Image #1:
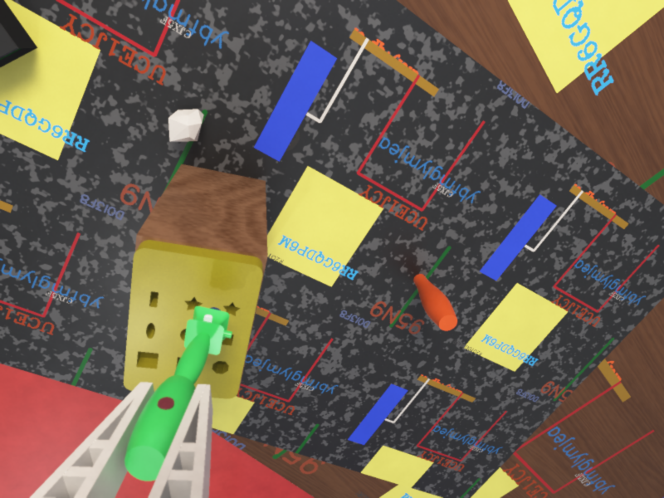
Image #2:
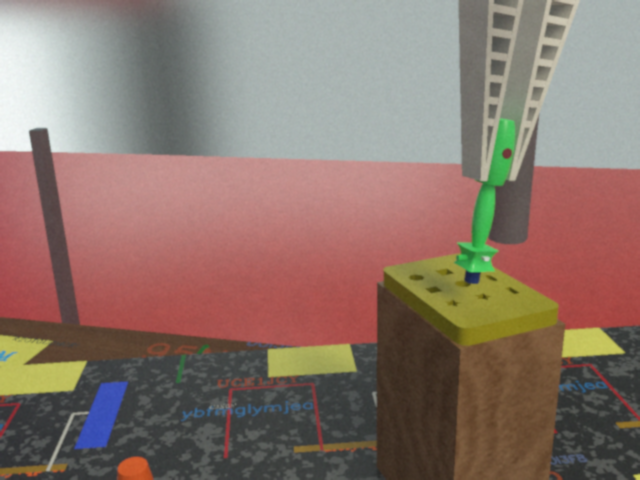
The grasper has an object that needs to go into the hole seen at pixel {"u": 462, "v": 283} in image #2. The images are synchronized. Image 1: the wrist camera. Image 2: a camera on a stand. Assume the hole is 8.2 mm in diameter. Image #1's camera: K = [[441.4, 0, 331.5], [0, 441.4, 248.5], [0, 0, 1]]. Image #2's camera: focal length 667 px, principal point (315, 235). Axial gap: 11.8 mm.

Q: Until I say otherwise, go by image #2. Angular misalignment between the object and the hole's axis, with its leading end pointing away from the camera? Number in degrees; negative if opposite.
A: -7
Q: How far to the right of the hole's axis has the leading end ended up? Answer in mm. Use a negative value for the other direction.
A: 4
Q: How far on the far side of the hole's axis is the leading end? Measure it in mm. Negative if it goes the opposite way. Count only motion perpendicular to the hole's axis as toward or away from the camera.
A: -24
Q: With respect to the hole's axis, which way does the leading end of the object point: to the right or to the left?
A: Left
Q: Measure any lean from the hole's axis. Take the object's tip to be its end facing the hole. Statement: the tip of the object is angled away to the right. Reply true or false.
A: false
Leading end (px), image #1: (214, 313)
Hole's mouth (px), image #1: (188, 335)
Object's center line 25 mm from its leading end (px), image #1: (198, 349)
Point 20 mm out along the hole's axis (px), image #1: (182, 362)
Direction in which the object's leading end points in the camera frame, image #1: [0.01, -0.42, 0.91]
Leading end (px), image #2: (471, 281)
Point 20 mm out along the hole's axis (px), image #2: (464, 247)
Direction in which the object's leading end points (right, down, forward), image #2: [-0.10, 0.96, 0.25]
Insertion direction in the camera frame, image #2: [0.03, 0.94, 0.34]
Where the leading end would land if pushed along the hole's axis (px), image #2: (470, 303)
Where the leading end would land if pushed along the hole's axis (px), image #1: (217, 299)
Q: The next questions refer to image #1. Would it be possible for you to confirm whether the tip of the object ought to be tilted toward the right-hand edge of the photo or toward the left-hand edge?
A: It ought to be tilted toward the left-hand edge.
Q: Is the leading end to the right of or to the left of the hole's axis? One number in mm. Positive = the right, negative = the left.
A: 9
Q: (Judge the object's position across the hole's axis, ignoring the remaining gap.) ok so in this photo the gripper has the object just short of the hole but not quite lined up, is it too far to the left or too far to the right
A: too far to the right
